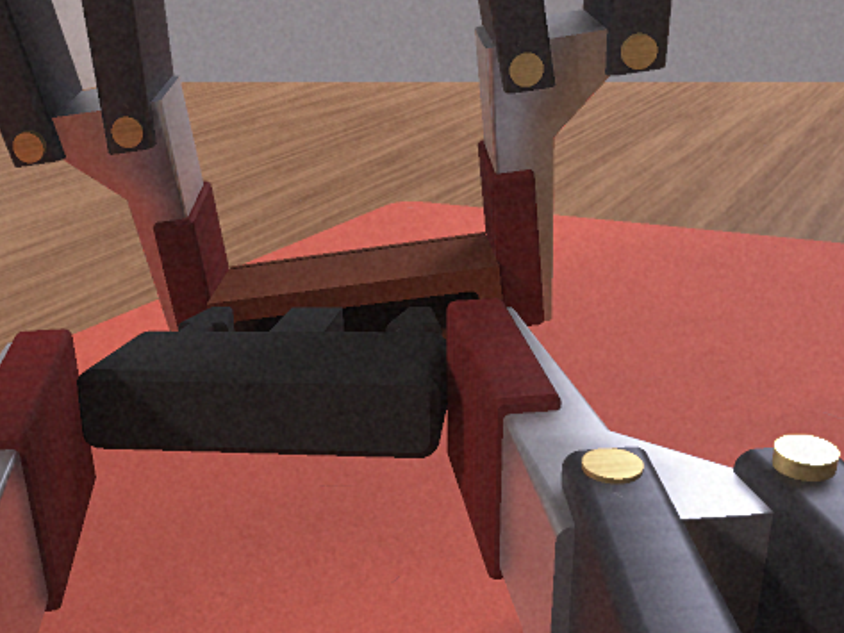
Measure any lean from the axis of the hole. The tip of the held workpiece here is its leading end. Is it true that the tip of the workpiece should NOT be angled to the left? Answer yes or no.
no
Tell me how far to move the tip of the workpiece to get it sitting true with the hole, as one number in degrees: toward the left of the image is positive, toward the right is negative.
7°
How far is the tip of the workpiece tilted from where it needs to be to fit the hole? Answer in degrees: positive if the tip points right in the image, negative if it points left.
+7°
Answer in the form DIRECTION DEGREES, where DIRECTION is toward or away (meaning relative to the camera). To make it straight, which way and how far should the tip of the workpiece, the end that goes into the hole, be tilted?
toward 2
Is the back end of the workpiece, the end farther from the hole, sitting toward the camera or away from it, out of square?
Toward the camera
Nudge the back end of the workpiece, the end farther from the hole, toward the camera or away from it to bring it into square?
Away from it
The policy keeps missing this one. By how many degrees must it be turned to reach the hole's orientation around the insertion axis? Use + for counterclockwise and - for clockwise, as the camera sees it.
6°
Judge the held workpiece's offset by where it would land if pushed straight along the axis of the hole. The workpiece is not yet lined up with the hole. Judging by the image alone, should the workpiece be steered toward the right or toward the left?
Toward the right
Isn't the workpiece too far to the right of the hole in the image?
No
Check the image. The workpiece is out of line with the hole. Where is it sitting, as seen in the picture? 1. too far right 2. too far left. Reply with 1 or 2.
2
